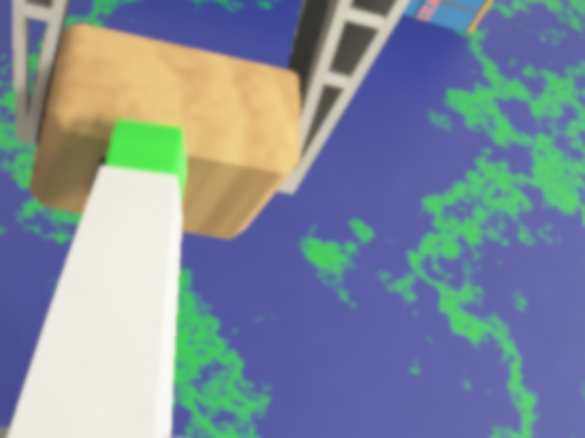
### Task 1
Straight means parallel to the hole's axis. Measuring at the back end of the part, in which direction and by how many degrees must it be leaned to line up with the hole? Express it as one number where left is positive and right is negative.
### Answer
-5.5°
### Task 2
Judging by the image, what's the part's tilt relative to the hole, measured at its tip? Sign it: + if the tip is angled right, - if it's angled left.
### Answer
5.5°
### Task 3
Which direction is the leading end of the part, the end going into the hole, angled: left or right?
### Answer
right
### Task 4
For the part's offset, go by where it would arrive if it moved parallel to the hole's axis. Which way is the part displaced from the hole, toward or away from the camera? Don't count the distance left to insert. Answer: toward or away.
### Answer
toward
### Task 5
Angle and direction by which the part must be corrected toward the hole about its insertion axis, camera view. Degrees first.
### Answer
17.4° clockwise
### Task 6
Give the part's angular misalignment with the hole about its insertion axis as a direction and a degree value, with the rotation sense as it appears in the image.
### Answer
anticlockwise 17.4 deg
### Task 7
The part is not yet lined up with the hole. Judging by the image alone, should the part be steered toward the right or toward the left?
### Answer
Toward the left
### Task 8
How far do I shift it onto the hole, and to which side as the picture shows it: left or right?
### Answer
2.9 mm to the left
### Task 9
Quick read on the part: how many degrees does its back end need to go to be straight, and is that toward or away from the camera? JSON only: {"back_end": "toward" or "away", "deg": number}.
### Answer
{"back_end": "toward", "deg": 3.6}
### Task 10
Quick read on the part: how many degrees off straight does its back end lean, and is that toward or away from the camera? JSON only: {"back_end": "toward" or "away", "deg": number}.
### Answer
{"back_end": "away", "deg": 3.6}
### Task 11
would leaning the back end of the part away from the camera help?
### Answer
no
